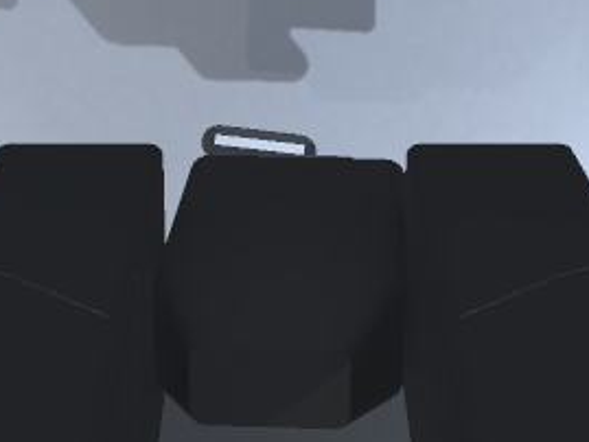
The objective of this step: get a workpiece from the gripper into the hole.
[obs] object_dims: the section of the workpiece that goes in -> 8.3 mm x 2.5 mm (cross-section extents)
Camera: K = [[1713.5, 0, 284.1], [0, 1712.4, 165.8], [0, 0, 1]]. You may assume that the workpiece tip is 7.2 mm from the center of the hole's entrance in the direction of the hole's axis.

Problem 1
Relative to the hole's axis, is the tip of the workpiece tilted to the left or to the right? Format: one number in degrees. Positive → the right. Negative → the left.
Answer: -1
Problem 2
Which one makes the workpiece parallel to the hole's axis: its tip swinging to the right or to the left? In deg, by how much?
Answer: right, 1°
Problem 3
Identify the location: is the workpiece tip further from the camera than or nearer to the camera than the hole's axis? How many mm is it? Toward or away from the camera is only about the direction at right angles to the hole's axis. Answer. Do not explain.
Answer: nearer, 1.3 mm
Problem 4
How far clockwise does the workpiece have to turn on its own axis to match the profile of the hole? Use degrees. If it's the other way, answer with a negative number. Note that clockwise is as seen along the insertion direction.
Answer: 6
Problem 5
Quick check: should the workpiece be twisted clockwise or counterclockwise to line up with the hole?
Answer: clockwise
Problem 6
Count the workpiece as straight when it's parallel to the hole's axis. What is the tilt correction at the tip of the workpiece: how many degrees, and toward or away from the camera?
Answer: 4° away from the camera
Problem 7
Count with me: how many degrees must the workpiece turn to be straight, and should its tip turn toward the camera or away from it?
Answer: 4 degrees, away from the camera.
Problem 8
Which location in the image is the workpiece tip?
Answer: [303, 170]
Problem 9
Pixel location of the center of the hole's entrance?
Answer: [258, 147]
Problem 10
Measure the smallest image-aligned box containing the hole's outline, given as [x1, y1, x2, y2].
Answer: [201, 125, 316, 169]
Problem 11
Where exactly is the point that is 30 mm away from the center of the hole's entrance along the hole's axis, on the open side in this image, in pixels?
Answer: [215, 293]
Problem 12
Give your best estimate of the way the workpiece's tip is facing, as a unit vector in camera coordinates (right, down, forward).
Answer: [0.07, -0.35, 0.93]
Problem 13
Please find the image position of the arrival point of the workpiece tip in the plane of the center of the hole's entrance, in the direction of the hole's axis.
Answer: [309, 142]
